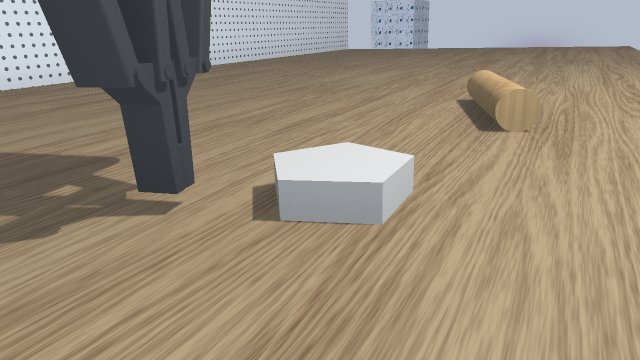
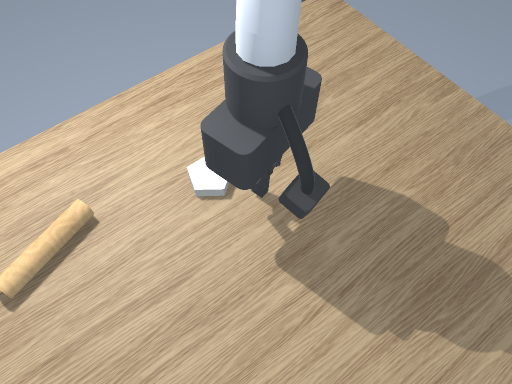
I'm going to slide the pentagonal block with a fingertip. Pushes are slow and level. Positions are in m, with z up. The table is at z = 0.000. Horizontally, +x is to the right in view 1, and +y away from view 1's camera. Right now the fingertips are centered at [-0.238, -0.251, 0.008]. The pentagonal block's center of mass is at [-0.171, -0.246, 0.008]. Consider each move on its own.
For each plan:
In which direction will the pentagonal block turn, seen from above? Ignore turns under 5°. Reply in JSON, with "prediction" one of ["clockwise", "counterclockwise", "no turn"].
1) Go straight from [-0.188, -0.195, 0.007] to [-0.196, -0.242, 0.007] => {"prediction": "counterclockwise"}
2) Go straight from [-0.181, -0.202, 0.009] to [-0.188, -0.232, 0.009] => {"prediction": "counterclockwise"}
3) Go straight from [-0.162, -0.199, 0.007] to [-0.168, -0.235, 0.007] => {"prediction": "no turn"}
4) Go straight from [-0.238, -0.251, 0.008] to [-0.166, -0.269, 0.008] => {"prediction": "counterclockwise"}
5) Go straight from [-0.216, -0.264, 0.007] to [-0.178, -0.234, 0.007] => {"prediction": "clockwise"}
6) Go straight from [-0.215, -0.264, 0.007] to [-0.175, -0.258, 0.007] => {"prediction": "counterclockwise"}
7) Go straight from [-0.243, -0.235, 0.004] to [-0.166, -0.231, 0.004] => {"prediction": "clockwise"}
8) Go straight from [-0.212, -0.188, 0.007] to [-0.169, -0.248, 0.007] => {"prediction": "no turn"}
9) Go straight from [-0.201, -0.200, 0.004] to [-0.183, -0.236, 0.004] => {"prediction": "counterclockwise"}
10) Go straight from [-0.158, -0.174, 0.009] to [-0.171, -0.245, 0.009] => {"prediction": "no turn"}
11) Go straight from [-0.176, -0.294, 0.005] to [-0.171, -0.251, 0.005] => {"prediction": "no turn"}
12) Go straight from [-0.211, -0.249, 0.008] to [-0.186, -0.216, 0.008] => {"prediction": "clockwise"}
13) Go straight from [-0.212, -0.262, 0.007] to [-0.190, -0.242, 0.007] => {"prediction": "clockwise"}
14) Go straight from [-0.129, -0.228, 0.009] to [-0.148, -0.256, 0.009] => {"prediction": "clockwise"}
